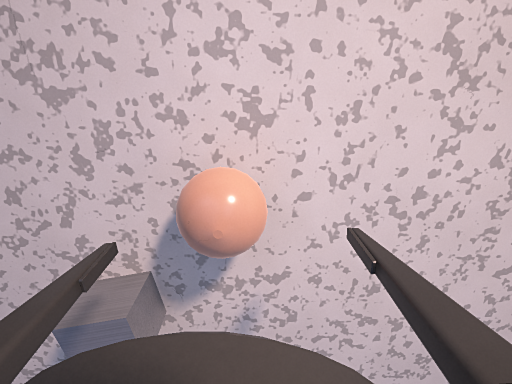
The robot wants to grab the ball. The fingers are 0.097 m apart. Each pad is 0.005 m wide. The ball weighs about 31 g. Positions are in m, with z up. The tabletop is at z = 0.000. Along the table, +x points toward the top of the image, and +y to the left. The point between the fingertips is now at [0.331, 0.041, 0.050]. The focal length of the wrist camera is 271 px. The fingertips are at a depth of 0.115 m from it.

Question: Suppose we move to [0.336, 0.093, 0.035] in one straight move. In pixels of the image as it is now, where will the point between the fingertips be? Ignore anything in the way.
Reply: [122, 214]

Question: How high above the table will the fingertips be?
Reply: 0.035 m

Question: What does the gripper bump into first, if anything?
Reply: The ball

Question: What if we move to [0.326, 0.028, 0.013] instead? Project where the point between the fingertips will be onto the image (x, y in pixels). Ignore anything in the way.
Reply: [258, 212]

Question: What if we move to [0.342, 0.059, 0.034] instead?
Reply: [193, 201]

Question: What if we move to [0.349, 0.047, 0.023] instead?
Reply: [221, 179]

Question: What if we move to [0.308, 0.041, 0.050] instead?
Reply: [234, 283]
